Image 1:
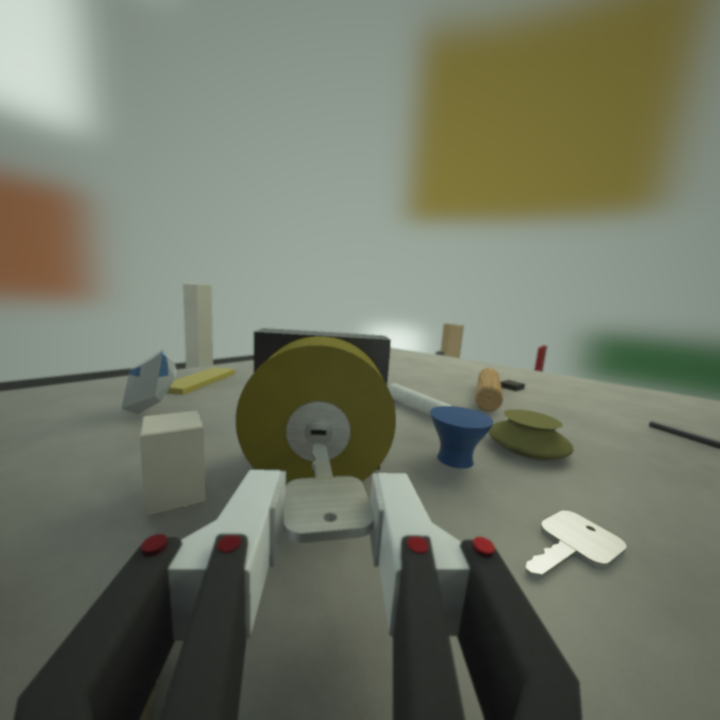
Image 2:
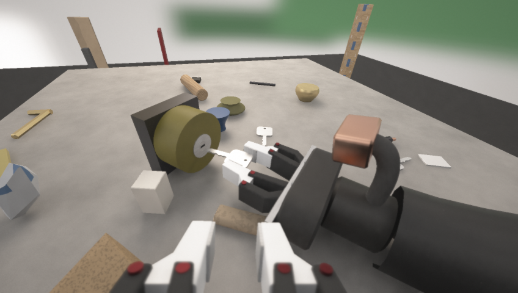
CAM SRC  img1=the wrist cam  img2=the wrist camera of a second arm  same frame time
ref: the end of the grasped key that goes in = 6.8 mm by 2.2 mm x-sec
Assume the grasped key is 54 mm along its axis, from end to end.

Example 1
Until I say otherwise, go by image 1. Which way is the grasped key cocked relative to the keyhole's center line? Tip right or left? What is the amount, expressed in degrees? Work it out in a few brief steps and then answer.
Tip at [317, 445]
50 mm back along its center line: [330, 525]
If it were straight, that would be at [307, 527]
The difference has a component of 23.2 px right
At about 3.55 px/mm, that's 23.2 / 3.55 = 6.5 mm
Its tail end leans asin(6.5 / 50) = 7° that way, so its tip points left
Answer: 7° left

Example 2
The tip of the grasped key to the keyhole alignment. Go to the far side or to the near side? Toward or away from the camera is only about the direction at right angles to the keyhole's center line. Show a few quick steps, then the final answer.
Image 1: tip at [317, 445], keyhole at [318, 432]
Image 2: tip at [207, 150], keyhole at [202, 146]
Let g be the gap along the axis, d the offset away from image 1's camera, and s the offset to the right in image 1
s ≈ 0.3 mm
In image 1 it looks 5.7 mm out along the axis: 0.41 g + 0.91 d = 5.7
In image 2 it looks 6.8 mm out along the axis: 0.8 g + 0.4 d + 0.44 s = 6.8
Solving: g = 6.7 mm, d = 3.2 mm
Answer: Near side

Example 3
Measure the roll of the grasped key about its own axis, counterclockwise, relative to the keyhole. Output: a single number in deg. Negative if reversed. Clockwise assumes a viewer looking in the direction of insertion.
0
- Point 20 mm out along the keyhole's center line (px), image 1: [315, 453]
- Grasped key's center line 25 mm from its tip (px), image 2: [226, 155]
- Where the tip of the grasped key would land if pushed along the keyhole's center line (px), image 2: [203, 148]
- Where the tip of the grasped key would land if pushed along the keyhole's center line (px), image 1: [318, 439]
